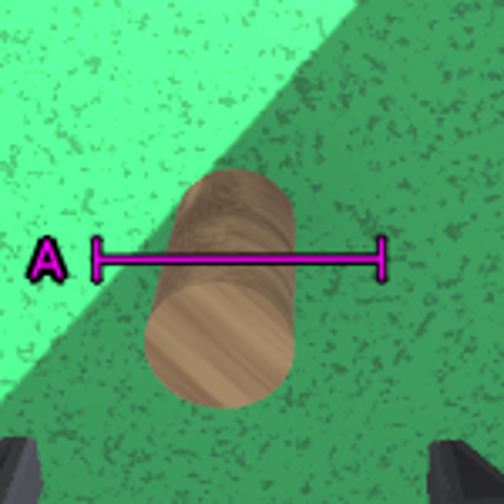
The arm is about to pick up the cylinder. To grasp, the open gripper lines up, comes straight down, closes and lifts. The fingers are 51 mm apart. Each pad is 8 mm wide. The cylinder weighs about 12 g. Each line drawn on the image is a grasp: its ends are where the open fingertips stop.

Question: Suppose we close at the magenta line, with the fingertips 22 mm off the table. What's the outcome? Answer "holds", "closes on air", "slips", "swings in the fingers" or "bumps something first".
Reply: holds
